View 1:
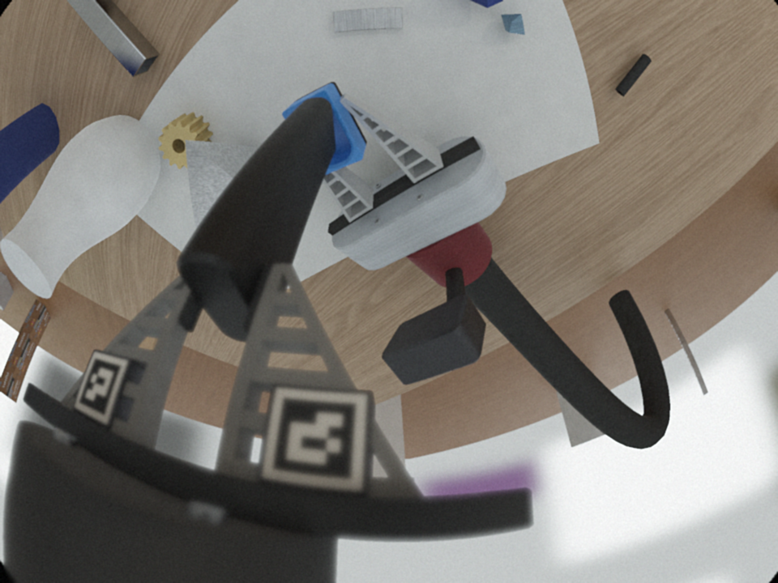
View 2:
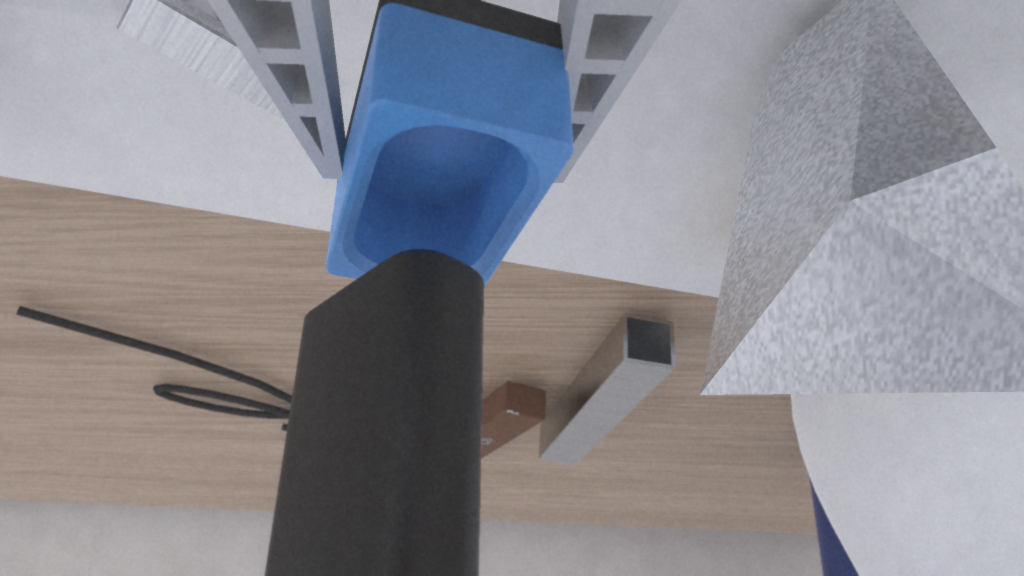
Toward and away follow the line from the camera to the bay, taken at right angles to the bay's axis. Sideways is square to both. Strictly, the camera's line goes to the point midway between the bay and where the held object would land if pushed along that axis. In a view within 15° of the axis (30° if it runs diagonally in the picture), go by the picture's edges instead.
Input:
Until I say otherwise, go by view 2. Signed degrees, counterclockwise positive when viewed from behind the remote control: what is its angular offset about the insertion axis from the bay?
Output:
-23
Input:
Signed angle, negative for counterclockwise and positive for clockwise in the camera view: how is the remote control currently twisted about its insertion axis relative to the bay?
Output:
23°
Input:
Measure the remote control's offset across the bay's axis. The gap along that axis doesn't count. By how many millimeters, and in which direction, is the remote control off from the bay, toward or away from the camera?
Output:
6 mm away from the camera
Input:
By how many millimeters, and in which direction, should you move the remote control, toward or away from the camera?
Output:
6 mm toward the camera
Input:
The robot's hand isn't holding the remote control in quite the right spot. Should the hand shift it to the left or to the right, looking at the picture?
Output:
It should shift it to the right.
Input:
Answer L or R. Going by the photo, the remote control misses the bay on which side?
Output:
L
